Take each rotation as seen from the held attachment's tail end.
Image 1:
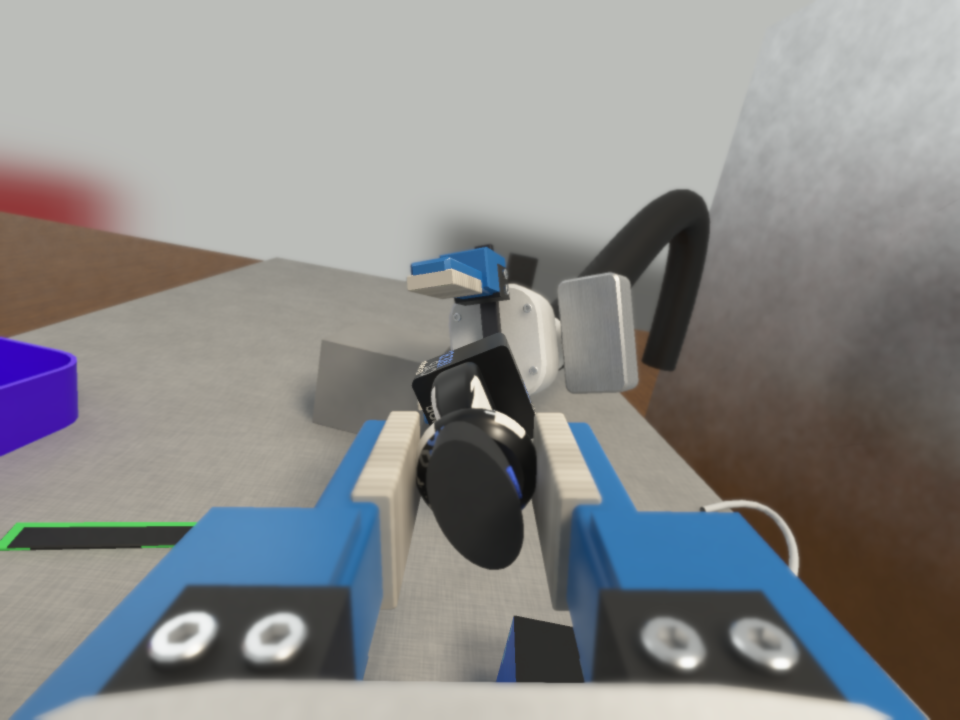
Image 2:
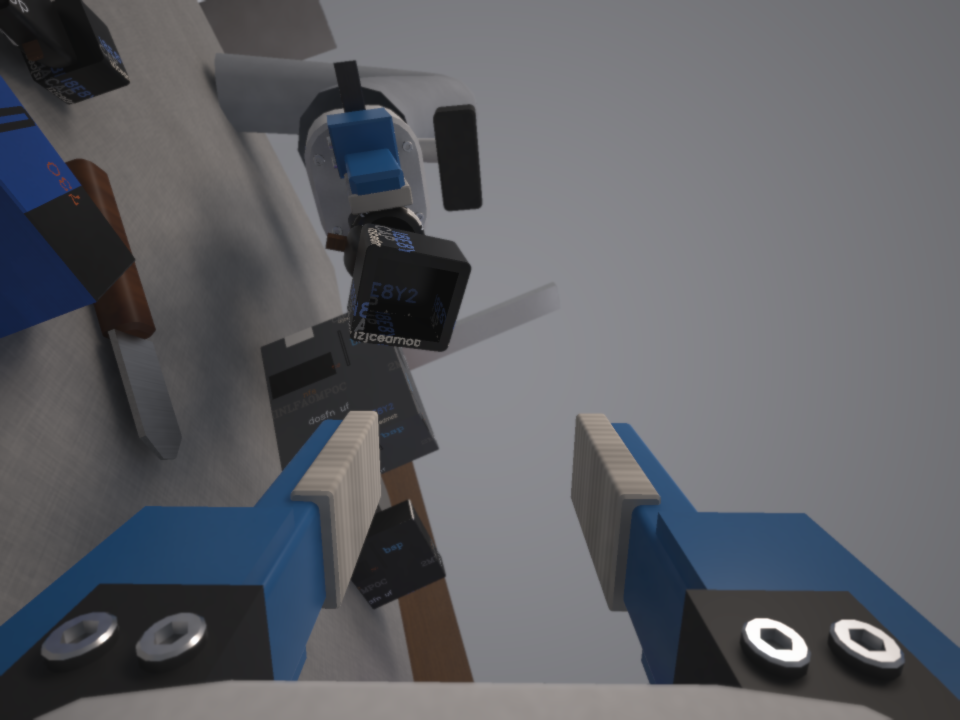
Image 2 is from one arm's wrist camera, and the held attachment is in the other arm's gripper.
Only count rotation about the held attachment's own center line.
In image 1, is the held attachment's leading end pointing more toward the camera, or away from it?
away

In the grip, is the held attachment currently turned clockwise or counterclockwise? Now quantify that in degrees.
23° counterclockwise

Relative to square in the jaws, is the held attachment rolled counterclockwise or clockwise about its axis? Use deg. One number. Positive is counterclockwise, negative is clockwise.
+23

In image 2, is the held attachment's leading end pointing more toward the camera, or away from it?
toward
